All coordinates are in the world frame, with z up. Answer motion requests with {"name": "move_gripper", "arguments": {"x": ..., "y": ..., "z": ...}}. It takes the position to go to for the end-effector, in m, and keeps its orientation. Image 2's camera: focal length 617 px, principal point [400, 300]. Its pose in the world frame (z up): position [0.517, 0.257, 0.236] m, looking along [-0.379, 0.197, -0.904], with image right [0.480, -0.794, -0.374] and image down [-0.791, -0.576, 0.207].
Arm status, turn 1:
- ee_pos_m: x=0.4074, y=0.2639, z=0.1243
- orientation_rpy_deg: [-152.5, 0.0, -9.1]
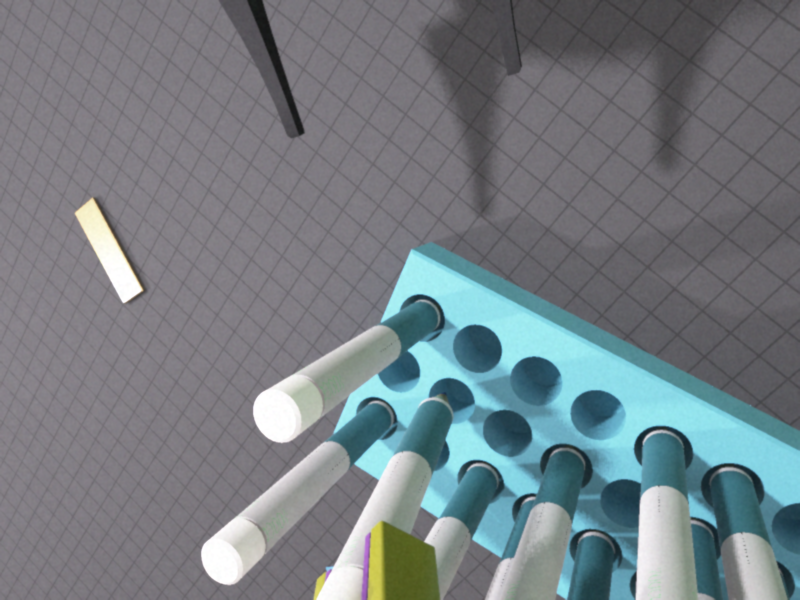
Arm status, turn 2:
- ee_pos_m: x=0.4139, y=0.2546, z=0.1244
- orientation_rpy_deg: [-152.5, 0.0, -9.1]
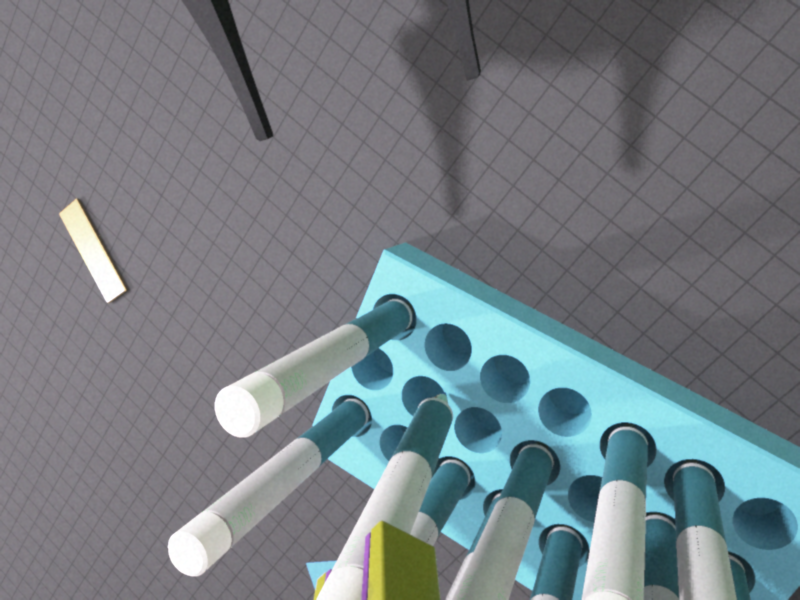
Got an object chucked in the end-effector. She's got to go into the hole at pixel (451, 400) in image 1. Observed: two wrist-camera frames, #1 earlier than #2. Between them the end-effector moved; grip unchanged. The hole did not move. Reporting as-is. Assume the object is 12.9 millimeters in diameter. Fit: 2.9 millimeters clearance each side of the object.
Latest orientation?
[-152.5, 0.0, -9.1]
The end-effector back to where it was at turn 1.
{"name": "move_gripper", "arguments": {"x": 0.4074, "y": 0.2639, "z": 0.1243}}
